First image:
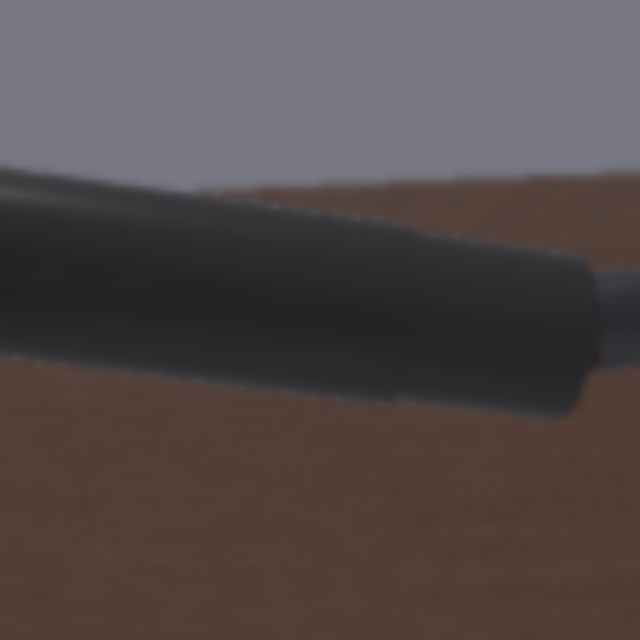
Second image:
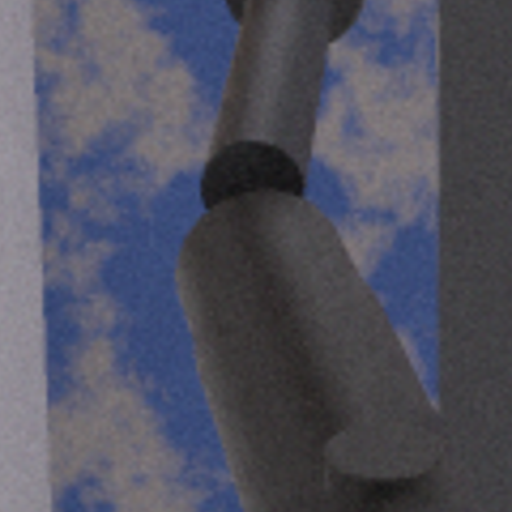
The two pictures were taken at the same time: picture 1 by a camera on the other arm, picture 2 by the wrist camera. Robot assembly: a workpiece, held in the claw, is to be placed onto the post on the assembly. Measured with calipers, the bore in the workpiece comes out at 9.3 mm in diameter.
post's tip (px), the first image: (586, 323)
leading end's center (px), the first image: (570, 338)
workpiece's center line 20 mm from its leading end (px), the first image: (345, 308)
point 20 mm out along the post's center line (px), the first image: (368, 347)
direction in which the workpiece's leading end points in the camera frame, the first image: [0.96, 0.13, 0.26]
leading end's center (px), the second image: (260, 268)
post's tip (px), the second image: (252, 189)
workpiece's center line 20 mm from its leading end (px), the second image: (301, 368)
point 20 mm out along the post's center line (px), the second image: (232, 289)
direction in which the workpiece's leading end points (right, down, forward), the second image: [-0.22, -0.42, 0.88]
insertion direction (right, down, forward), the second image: [0.01, -0.44, 0.90]
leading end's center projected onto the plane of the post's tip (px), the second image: (263, 253)
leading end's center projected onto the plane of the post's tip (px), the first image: (605, 334)
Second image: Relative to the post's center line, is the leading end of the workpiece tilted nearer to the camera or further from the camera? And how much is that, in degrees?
further, 4°
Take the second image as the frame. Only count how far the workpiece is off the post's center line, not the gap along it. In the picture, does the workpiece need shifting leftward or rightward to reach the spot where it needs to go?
It needs shifting leftward.
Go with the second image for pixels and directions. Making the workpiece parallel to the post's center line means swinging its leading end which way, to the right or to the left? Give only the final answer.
right
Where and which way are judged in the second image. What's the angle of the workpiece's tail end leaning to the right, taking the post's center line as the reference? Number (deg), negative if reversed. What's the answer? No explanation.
13
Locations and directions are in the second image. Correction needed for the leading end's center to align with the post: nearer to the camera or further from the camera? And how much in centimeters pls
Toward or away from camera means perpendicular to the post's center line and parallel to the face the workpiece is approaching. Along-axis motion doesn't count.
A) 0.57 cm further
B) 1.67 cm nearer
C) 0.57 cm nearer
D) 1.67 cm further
C
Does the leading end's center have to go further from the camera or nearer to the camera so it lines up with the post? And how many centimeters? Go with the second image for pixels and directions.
nearer, 0.57 cm
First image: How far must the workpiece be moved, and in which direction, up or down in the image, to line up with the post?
1.1 mm up
